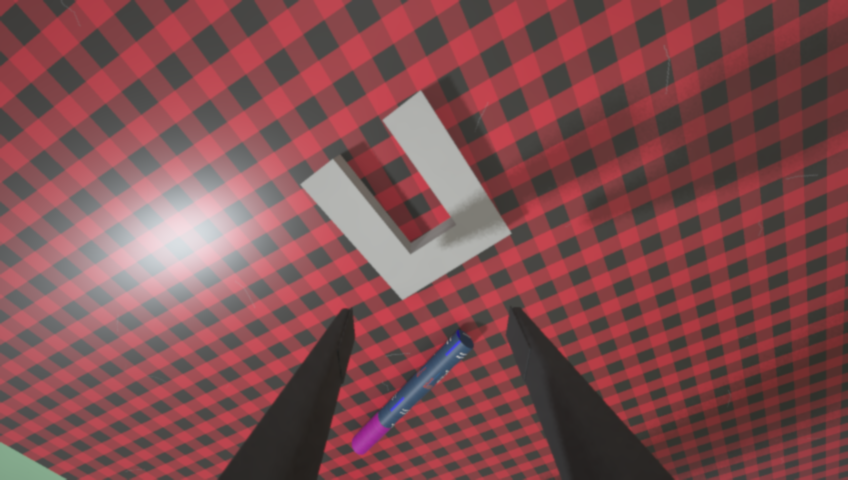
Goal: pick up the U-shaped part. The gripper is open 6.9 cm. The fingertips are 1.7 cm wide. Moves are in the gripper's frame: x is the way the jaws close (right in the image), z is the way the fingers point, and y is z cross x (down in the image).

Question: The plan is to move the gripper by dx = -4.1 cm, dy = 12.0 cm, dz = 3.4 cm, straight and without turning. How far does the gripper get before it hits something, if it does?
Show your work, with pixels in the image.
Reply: Path of the gripper's tip: (431, 321) to (368, 428)
Height above the table: 6.6 cm to 3.2 cm
Nothing is in the way.
Answer: All the way

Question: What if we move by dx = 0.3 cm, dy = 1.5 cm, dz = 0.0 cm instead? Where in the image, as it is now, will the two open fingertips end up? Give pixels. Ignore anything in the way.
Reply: (362, 347) and (509, 345)

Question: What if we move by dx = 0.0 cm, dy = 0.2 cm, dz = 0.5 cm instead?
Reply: (356, 320) and (504, 318)
